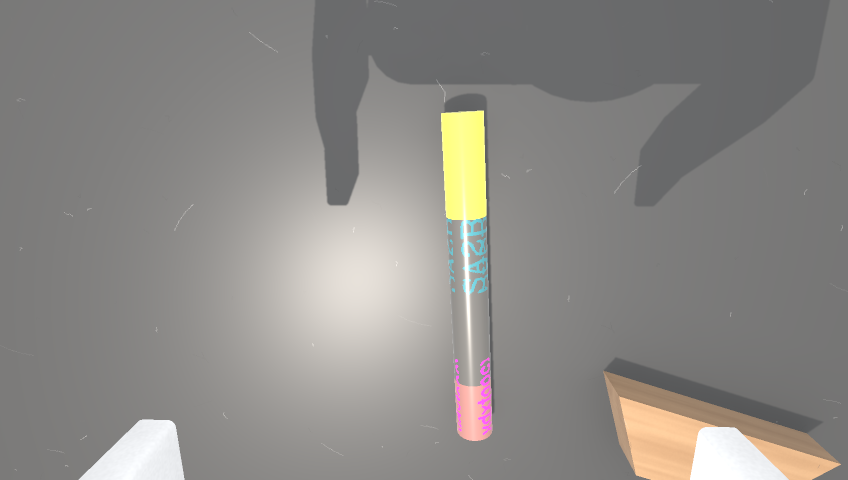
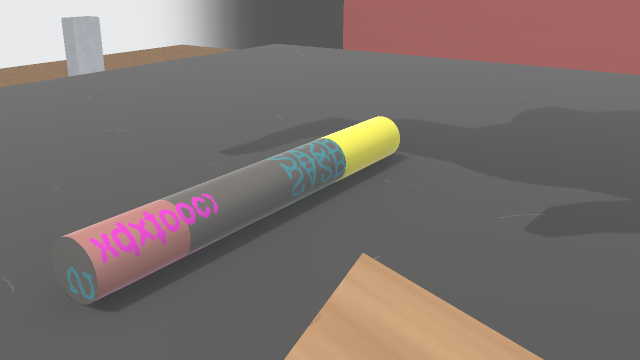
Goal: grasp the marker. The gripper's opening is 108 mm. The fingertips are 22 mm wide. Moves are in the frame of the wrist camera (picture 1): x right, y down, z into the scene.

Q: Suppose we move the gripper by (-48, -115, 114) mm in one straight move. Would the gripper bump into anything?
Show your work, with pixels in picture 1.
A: Path of the gripper's tip: (433, 468) to (319, 90)
Height above the table: 113 mm to -27 mm
After 121 mm, a finger hits the marker at (481, 175).
Answer: Yes

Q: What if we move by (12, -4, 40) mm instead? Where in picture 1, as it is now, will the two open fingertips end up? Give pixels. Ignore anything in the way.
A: (291, 388) and (658, 392)

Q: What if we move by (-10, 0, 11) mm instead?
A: (163, 443) and (623, 450)

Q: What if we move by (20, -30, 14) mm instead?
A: (292, 314) and (742, 318)
